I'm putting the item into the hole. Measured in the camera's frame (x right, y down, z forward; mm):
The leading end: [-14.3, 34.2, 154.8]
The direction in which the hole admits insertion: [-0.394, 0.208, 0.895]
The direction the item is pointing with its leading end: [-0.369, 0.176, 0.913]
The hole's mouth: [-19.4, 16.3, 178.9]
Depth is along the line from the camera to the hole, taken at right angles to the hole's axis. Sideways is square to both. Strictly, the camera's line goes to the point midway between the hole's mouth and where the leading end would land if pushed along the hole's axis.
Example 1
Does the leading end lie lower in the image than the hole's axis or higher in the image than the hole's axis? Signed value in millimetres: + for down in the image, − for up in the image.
21.4
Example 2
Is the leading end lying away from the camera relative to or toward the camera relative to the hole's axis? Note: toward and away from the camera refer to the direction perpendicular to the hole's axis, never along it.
Toward
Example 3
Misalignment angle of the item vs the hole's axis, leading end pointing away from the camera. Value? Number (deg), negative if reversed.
2
